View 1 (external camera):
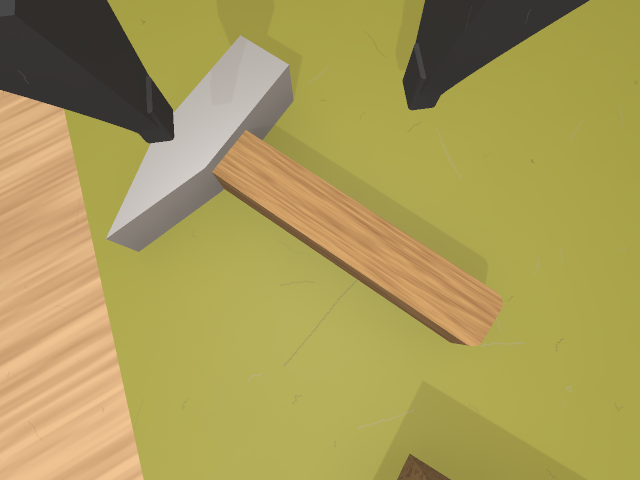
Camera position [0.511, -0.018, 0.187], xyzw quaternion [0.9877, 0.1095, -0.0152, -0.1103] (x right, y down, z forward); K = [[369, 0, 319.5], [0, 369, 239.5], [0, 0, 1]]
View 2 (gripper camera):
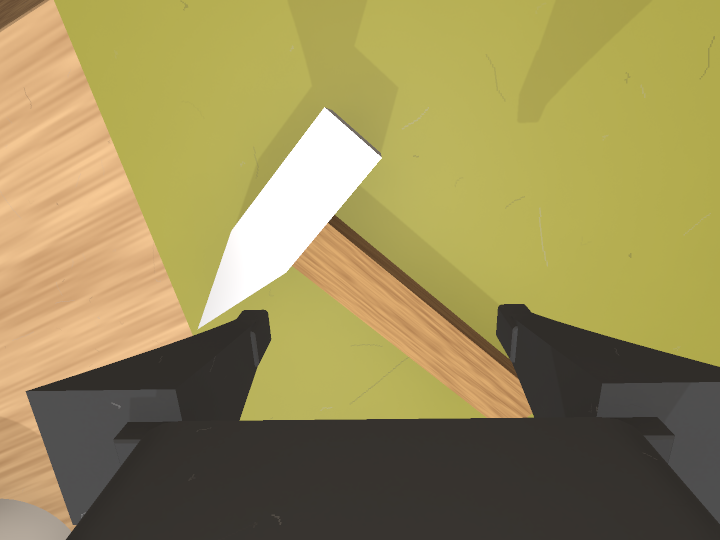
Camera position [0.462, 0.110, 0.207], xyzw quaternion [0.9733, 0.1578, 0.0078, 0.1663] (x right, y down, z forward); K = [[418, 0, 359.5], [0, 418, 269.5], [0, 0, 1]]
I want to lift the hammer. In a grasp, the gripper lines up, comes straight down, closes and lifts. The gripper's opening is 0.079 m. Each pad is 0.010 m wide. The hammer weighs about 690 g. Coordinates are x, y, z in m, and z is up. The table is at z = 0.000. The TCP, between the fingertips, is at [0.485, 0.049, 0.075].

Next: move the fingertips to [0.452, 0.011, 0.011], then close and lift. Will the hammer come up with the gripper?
No

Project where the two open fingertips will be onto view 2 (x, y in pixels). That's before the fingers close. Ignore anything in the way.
[220, 313] and [372, 310]
